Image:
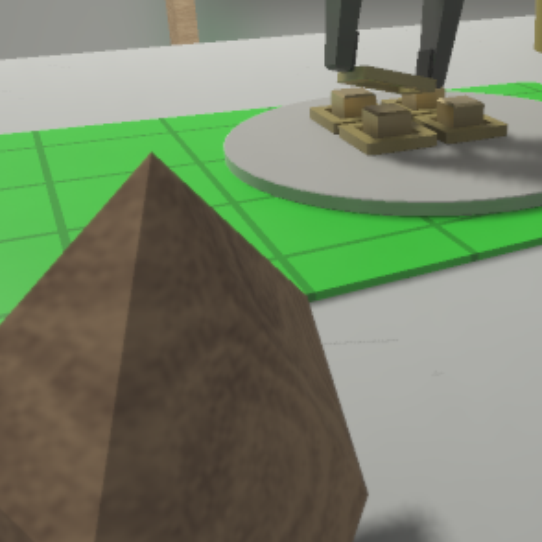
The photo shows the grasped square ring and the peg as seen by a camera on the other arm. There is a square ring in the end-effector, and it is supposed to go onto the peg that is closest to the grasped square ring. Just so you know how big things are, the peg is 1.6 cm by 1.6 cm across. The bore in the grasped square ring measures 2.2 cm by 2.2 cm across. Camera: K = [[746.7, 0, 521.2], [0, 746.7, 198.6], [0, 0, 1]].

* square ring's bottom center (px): (385, 87)
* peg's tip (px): (386, 107)
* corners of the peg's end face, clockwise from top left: (365, 106), (394, 103), (408, 109), (378, 113)
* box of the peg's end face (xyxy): [365, 103, 408, 113]
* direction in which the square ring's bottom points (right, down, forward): [-0.12, 0.99, 0.02]
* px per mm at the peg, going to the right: 2.4
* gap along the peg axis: 9 mm
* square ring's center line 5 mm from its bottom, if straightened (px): (385, 75)
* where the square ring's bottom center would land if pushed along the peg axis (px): (385, 107)
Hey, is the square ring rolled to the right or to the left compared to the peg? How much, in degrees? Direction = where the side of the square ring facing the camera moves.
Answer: left, 3 deg
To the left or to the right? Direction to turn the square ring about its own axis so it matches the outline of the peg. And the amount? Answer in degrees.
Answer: right, 3 deg
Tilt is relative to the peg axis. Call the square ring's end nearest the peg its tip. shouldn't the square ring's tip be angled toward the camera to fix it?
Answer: no
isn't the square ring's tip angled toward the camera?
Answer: yes
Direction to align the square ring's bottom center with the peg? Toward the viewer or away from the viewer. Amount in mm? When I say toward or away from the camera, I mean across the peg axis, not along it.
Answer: Unclear from this view: somewhere between 7 mm toward and 7 mm away. A closer look or another angle would help.
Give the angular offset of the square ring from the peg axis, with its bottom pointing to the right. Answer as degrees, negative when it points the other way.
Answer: -8
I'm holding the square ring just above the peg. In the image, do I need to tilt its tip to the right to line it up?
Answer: Yes
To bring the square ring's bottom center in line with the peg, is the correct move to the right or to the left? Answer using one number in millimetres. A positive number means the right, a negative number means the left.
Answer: 0
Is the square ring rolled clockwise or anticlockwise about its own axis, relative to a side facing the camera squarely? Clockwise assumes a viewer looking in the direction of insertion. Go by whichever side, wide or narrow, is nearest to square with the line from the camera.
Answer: anticlockwise
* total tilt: 20 deg
